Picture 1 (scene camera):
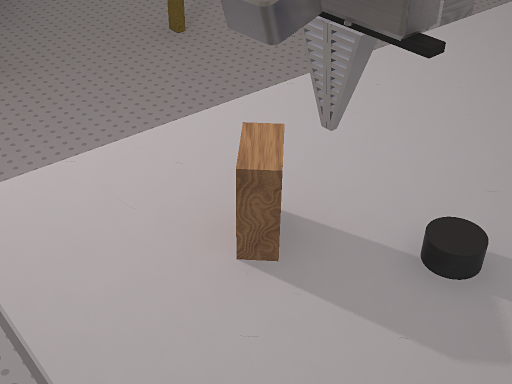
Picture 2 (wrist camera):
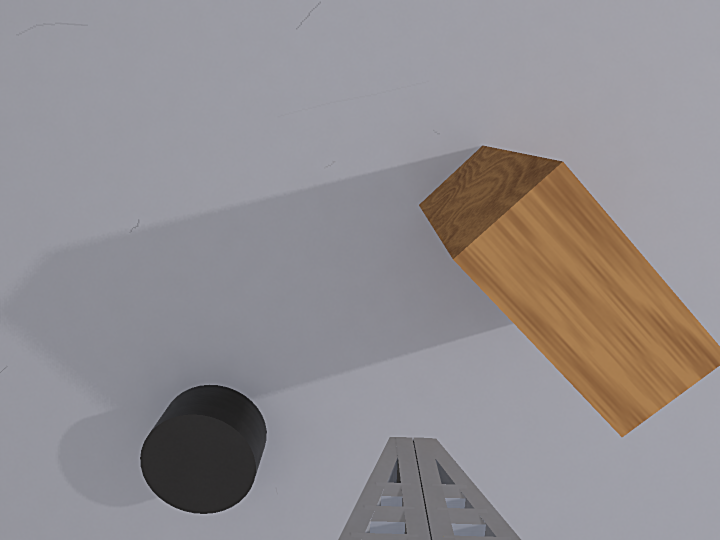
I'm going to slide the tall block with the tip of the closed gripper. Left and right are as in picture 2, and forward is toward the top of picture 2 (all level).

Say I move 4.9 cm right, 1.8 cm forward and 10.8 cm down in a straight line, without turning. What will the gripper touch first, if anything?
The tall block
